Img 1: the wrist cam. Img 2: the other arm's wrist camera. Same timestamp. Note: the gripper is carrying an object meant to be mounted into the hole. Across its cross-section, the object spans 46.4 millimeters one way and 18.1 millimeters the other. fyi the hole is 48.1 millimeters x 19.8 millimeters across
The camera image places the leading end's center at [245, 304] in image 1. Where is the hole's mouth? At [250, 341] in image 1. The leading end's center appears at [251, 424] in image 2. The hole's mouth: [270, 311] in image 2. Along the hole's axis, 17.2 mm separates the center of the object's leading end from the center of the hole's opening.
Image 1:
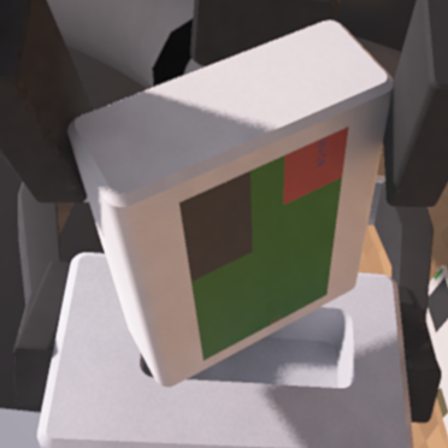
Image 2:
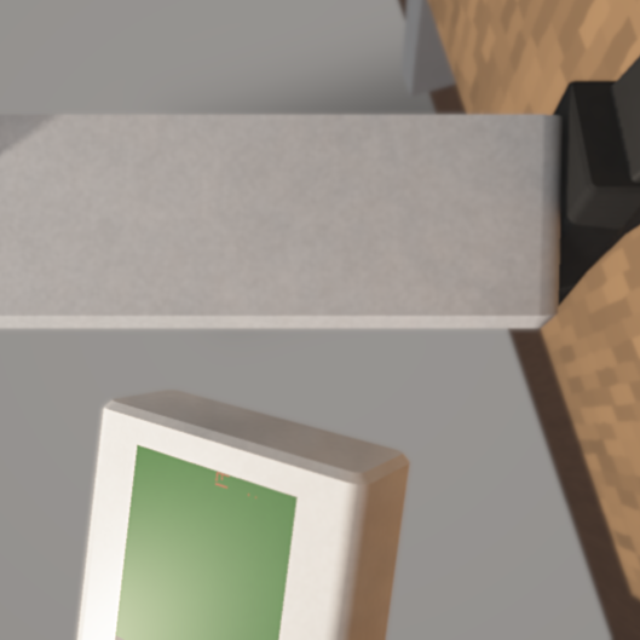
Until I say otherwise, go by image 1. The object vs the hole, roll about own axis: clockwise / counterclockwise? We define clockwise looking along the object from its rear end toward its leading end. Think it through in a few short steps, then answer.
Across its leading end, its midline runs from [148, 354] to [333, 258]
Matched to the hole, that would run from [139, 303] to [350, 304]
So it's rolled about 31° counterclockwise
Final answer: Counterclockwise
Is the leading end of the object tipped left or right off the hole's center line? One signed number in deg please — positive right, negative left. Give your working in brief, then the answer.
Leading end at [245, 304]
50 mm back along its center line: [238, 149]
If it were straight, that would be at [278, 153]
The difference has a component of 39.7 px left
At about 6.38 px/mm, that's 39.7 / 6.38 = 6.2 mm
Its rear end leans asin(6.2 / 50) = 7° that way, so its leading end points right
Final answer: 7
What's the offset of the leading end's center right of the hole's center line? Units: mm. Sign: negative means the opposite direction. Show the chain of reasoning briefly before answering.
Leading end at [245, 304], hole at [250, 341]
Gap along the axis ≈ 17.2 mm
Pushed straight in, it lands at [237, 339]
Its miss has a component of 12.8 px left
Scale that way ≈ 4.41 px/mm
Offset = 12.8 / 4.41 = 2.9 mm
Final answer: -2.9
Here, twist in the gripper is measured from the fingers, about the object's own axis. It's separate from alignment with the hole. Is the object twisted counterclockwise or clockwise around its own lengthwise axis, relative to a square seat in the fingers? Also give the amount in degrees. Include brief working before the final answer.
Across its leading end, its midline runs from [148, 354] to [333, 258]
Square in the fingers, that would run from [139, 303] to [350, 304]
So it's rolled about 31° counterclockwise
Final answer: Counterclockwise, 31 degrees
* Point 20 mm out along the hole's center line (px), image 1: [260, 299]
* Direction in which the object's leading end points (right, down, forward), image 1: [-0.03, 0.61, 0.79]
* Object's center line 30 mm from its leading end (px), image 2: [227, 616]
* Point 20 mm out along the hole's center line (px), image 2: [270, 442]
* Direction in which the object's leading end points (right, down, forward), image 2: [0.12, -0.99, -0.06]
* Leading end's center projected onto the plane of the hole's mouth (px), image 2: [251, 311]
